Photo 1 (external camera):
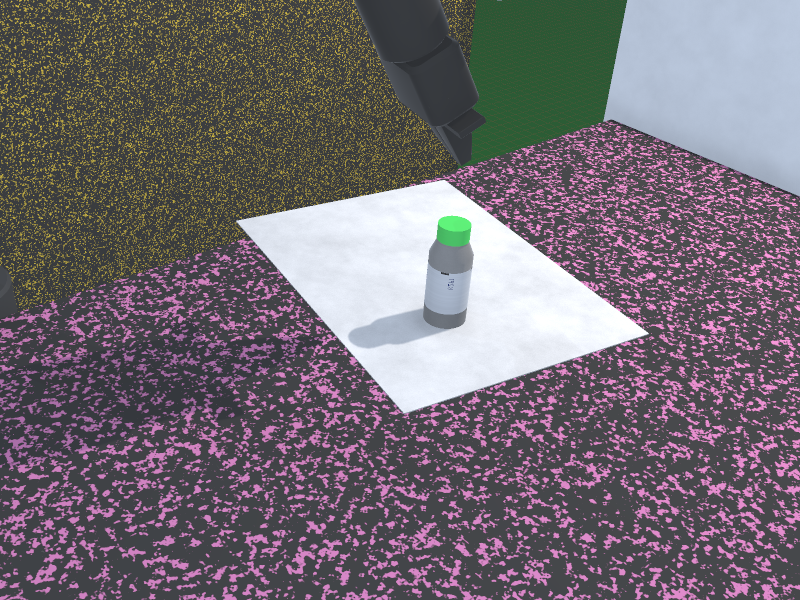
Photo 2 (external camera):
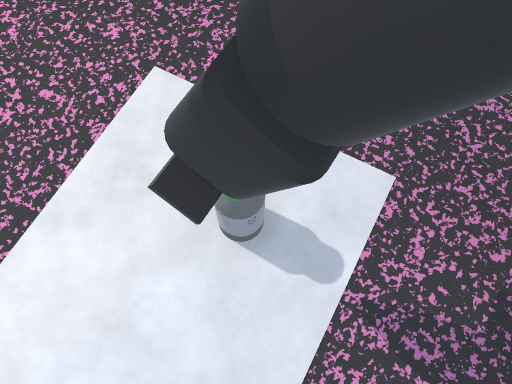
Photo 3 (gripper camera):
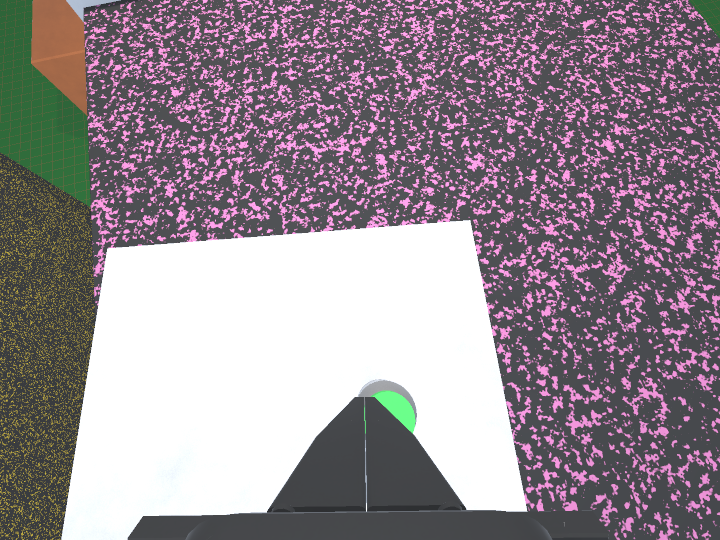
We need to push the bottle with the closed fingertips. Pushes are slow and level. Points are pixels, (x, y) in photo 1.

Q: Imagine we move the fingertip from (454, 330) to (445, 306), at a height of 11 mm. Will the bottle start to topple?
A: No.
